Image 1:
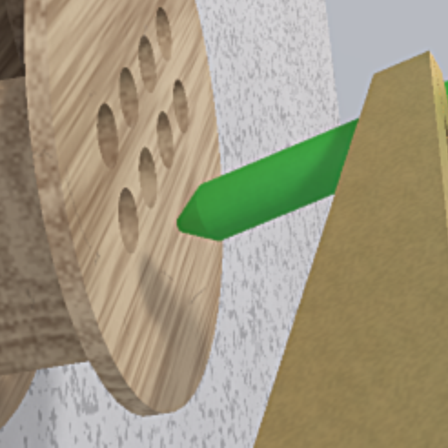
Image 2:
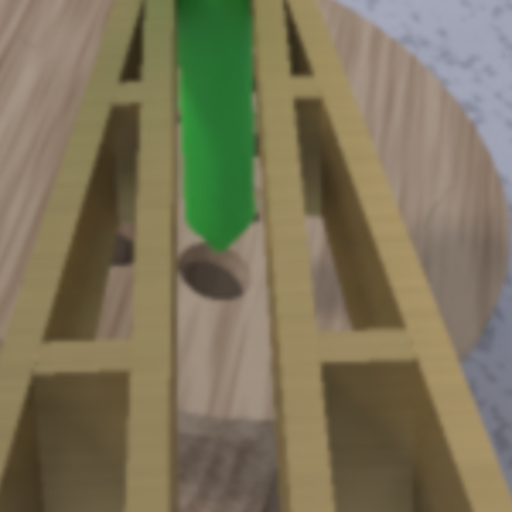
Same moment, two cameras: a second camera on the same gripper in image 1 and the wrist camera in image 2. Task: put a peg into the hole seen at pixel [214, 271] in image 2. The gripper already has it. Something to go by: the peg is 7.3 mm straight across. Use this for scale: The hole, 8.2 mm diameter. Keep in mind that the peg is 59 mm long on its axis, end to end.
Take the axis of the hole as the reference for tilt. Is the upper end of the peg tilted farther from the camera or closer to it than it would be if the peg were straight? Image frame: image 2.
closer

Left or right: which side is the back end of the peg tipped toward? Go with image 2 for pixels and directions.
Left

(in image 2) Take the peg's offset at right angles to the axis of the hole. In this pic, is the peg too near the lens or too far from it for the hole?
Too near

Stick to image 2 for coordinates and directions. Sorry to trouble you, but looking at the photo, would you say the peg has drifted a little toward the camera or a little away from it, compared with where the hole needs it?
toward
